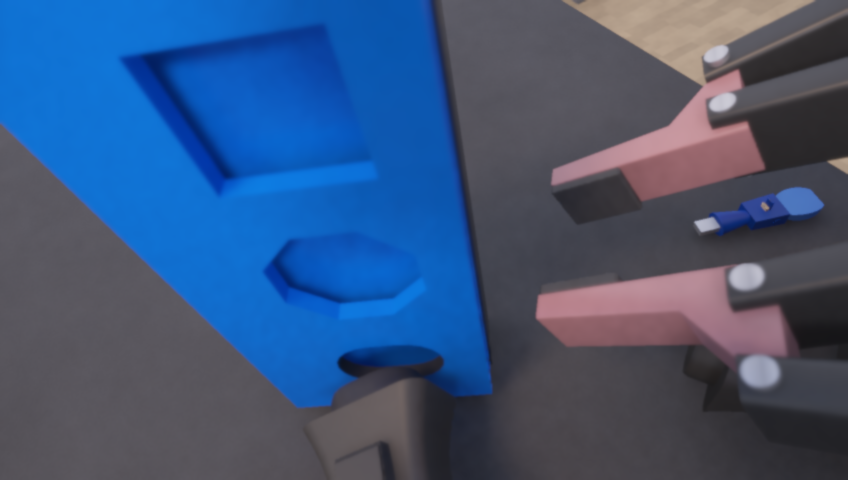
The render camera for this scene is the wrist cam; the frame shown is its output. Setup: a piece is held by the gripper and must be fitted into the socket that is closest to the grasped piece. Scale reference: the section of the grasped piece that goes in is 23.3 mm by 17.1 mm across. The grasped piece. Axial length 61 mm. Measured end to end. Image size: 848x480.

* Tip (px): [377, 388]
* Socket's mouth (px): [390, 363]
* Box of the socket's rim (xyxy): [337, 344, 443, 380]
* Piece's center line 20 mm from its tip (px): [390, 475]
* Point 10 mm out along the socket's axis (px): [389, 405]
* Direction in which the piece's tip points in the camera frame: [-0.20, -0.74, 0.64]
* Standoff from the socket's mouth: 5 mm
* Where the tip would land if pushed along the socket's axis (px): [378, 370]
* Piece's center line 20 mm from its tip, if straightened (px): [373, 479]

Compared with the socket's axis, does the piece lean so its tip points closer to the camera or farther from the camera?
Farther

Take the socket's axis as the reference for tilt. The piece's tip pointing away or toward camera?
away

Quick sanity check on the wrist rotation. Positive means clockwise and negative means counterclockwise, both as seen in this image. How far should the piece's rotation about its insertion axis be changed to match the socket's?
20°

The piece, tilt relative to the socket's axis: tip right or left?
Left

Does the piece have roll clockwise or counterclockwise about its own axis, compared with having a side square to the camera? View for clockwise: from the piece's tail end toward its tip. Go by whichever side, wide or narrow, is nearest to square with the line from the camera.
Counterclockwise

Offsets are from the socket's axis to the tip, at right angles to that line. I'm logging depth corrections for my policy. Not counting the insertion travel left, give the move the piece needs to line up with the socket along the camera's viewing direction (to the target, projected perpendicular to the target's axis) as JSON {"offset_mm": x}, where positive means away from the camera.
{"offset_mm": -4}

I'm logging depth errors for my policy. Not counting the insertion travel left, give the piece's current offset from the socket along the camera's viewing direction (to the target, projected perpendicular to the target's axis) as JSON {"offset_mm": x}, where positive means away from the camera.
{"offset_mm": 4}
